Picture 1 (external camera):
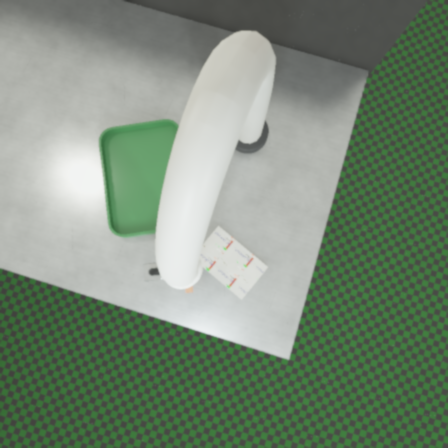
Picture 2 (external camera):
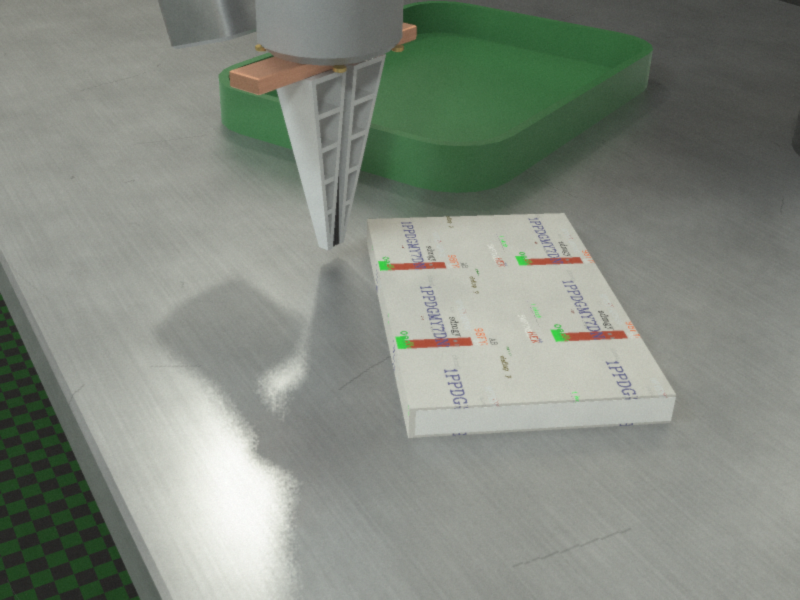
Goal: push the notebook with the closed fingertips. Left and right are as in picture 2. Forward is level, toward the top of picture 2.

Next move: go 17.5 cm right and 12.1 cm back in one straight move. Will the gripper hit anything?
Yes.
